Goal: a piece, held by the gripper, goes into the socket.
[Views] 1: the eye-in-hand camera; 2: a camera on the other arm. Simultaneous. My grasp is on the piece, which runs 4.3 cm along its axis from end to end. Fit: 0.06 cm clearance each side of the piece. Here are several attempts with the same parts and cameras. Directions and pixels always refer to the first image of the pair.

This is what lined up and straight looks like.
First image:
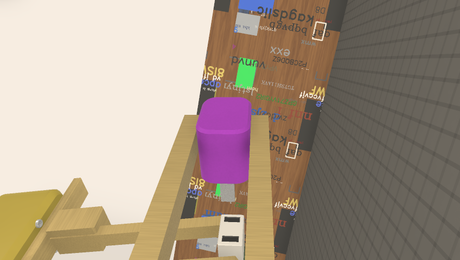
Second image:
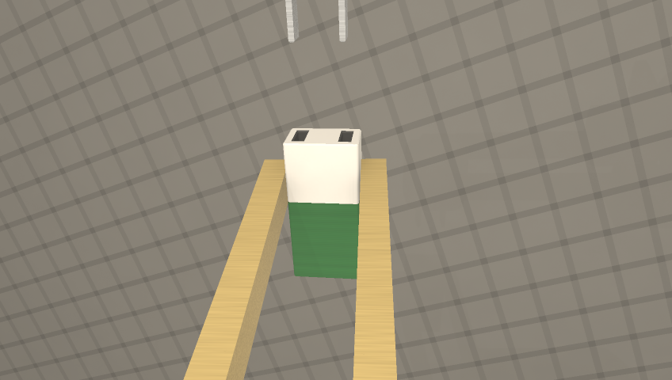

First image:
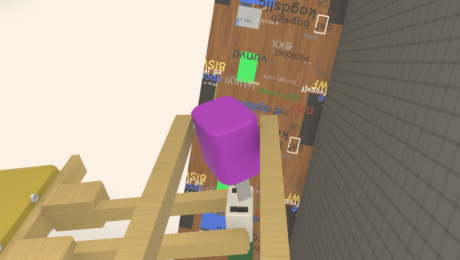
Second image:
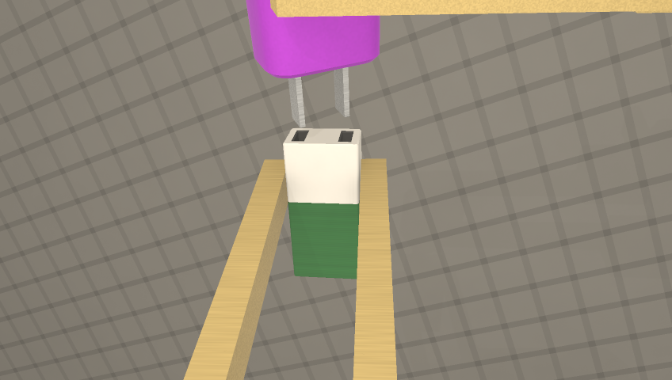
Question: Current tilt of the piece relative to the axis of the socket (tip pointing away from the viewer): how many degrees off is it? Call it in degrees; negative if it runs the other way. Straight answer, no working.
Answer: 0

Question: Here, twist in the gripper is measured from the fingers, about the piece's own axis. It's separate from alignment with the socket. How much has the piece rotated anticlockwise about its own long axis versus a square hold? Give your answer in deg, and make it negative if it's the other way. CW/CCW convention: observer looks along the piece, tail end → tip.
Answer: 29

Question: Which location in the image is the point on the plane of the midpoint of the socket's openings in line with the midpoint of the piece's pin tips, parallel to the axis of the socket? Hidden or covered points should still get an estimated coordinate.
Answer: [239, 199]

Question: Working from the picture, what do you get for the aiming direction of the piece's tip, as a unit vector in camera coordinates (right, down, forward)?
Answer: [0.18, 0.84, 0.52]

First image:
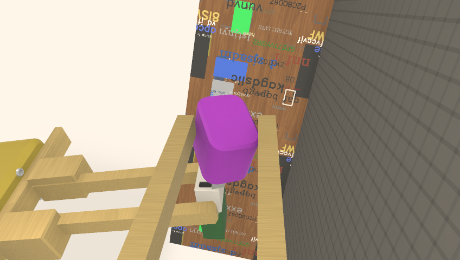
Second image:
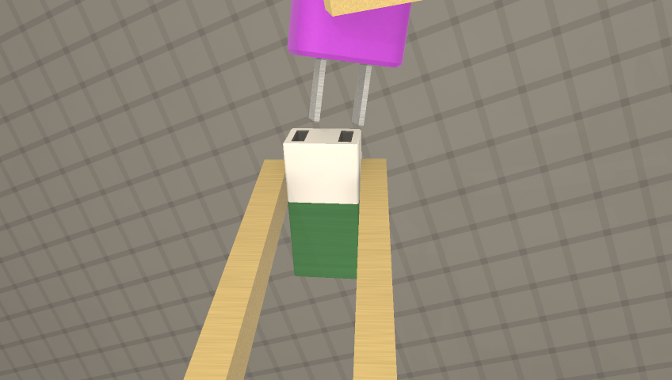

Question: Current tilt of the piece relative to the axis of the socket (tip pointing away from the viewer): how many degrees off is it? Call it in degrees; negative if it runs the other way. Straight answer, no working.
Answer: 10

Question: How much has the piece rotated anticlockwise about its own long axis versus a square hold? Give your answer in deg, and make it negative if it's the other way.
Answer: 21

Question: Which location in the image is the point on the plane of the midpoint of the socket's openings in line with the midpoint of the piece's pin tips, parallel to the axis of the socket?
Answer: [214, 179]

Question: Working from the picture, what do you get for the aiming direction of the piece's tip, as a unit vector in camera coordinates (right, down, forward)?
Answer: [-0.17, 0.64, 0.75]

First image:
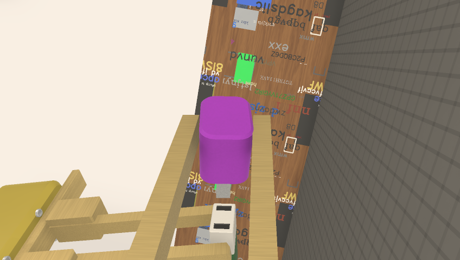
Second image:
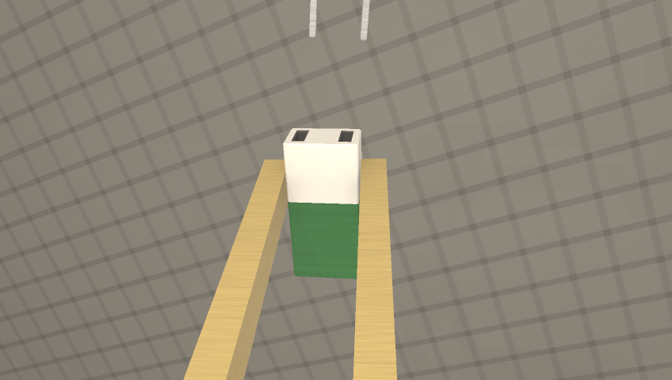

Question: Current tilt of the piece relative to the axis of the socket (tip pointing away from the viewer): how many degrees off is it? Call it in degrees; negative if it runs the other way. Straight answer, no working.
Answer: 5

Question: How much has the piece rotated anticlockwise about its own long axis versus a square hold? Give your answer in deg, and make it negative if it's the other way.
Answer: 6

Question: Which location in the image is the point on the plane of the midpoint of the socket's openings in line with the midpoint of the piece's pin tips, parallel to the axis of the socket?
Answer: [225, 223]

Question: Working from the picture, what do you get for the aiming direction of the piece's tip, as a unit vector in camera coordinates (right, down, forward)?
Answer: [-0.05, 0.79, 0.61]

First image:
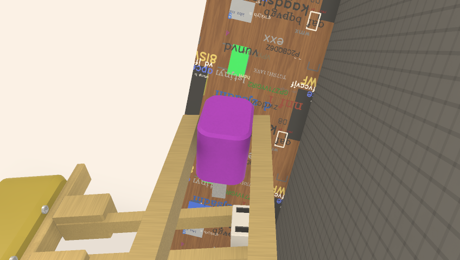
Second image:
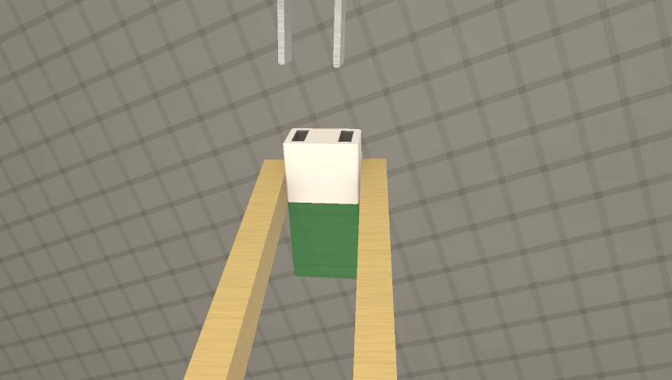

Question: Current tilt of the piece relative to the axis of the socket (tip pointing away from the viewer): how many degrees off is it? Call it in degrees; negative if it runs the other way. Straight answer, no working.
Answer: 3

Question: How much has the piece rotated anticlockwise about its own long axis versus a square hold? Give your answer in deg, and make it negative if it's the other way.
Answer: -2

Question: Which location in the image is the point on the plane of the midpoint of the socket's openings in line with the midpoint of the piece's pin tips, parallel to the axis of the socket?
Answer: [220, 218]

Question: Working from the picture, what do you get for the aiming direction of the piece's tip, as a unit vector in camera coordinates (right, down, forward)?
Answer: [-0.08, 0.79, 0.61]

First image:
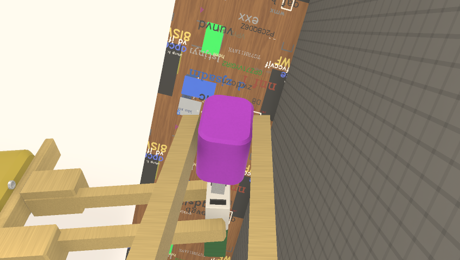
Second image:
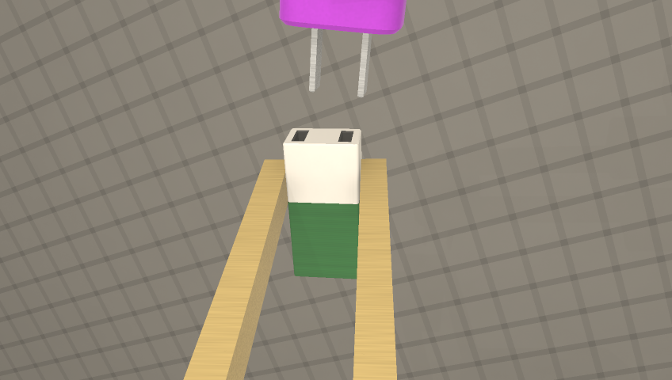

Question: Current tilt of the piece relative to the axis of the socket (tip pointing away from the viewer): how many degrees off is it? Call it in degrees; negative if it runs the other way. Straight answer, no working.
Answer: 5

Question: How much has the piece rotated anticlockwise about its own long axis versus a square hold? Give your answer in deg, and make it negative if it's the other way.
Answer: -1

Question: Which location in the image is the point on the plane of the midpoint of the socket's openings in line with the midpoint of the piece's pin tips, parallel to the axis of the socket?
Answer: [217, 199]

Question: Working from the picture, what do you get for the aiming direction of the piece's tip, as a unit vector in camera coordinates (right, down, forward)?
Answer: [-0.10, 0.73, 0.68]
